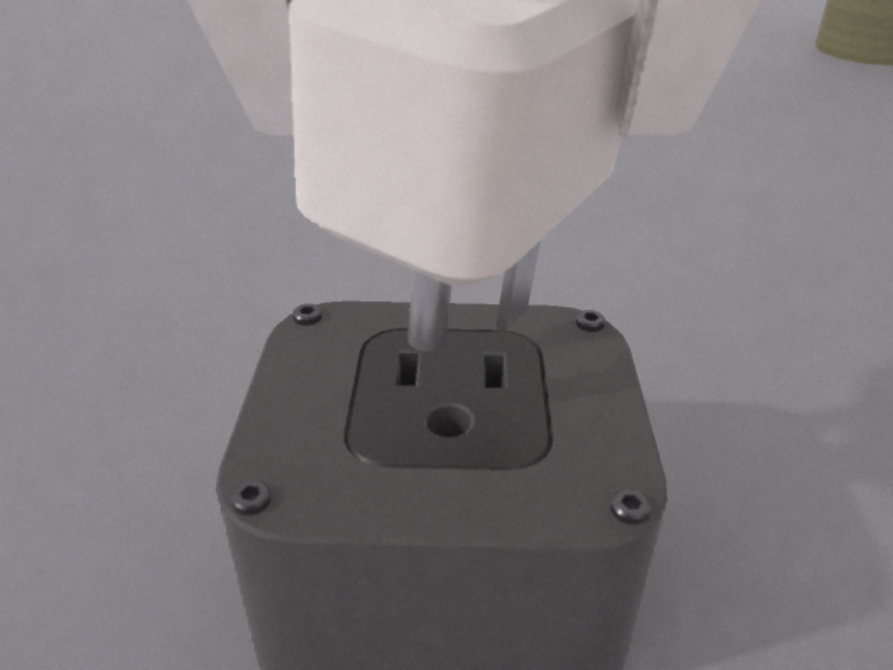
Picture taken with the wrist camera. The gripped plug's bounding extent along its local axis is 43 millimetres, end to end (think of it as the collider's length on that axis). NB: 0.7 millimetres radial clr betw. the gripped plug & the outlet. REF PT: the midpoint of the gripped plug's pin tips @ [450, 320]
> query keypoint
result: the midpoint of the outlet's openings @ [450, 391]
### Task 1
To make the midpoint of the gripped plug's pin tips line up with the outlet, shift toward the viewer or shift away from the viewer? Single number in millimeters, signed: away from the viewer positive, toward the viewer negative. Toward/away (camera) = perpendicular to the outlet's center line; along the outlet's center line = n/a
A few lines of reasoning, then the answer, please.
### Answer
Tip at [450, 320], outlet at [450, 391]
Gap along the axis ≈ 12.3 mm
Pushed straight in, it lands at [449, 391]
Its miss has a component of 0.7 px toward the viewer
Scale that way ≈ 4.64 px/mm
Offset = 0.7 / 4.64 = 0.2 mm
Final answer: 0.2
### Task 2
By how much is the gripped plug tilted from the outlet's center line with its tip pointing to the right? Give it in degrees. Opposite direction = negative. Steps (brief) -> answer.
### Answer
Tip at [450, 320]
30 mm back along its center line: [476, 98]
If it were straight, that would be at [453, 93]
The difference has a component of 22.1 px to the right
At about 9.28 px/mm, that's 22.1 / 9.28 = 2.4 mm
Its upper end leans asin(2.4 / 30) = 5° that way, so its tip points to the left
Final answer: -5
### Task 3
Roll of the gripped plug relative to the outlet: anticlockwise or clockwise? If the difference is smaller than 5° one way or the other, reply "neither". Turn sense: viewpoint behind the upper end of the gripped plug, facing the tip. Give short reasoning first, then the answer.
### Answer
Across its tip, its midline runs from [406, 299] to [498, 341]
Matched to the outlet, that would run from [396, 315] to [504, 324]
So it's rolled about 30° clockwise
Final answer: Clockwise
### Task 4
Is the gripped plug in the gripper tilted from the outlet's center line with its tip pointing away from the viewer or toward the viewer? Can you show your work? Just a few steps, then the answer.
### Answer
If it were straight, the gripped plug would be seen about 55° from end-on
It's seen about 53° from end-on
Its upper end leans 55 - 53 = 2° toward the viewer, so its tip points away from the viewer
Final answer: Away
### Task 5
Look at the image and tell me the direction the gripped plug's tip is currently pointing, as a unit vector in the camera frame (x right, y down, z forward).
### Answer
[-0.09, 0.79, 0.61]
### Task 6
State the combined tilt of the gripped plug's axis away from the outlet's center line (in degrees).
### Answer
5
